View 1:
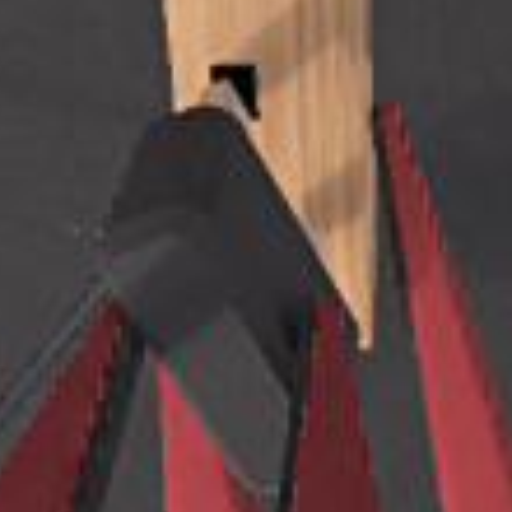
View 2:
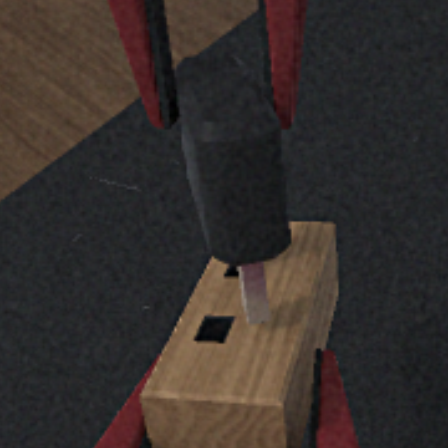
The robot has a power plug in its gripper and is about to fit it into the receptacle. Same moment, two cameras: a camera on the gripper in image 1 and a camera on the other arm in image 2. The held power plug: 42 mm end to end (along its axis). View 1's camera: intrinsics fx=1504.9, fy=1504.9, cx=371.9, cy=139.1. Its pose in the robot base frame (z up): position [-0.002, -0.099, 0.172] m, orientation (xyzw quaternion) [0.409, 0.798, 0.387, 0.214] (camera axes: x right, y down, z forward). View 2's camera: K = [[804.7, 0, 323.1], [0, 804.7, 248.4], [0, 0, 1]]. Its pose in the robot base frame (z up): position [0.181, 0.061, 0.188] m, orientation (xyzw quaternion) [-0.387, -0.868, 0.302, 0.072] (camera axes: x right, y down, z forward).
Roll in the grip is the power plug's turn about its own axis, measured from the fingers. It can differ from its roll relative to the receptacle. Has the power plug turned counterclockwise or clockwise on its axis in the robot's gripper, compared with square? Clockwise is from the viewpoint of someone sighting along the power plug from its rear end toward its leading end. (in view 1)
Counterclockwise

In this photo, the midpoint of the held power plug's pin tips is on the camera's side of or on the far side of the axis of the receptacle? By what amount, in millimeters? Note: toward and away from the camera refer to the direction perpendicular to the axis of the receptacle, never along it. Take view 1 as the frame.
Camera's side, 1.6 mm

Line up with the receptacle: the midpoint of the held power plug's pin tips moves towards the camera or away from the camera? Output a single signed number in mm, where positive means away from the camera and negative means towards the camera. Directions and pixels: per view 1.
1.6

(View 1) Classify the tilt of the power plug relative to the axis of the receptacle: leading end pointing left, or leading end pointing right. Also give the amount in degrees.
Right, 0.6°

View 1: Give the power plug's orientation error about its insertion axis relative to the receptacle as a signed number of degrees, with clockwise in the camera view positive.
-23.8°

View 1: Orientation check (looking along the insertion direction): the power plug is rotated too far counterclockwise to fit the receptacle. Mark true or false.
True

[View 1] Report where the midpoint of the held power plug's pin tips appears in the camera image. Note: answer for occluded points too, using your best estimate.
(265, 170)

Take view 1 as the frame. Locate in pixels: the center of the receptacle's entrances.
(240, 166)

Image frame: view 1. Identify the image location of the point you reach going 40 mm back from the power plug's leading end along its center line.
(225, 359)

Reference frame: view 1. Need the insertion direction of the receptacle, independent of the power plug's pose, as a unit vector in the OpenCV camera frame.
[0.03, -0.48, 0.88]

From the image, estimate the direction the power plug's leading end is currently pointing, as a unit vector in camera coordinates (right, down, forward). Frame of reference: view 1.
[0.05, -0.49, 0.87]

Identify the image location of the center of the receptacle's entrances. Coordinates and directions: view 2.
(229, 296)

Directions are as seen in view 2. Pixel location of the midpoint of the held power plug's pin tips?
(246, 284)

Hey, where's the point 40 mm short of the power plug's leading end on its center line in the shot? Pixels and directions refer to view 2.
(220, 93)

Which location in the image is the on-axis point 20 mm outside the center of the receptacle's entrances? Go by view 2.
(218, 207)

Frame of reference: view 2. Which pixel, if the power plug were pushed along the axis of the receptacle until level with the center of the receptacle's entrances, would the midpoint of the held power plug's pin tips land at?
(247, 294)

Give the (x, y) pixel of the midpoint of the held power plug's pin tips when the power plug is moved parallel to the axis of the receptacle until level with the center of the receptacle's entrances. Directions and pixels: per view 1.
(267, 161)

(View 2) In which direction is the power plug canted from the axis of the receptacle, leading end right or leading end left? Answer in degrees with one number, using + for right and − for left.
1.1
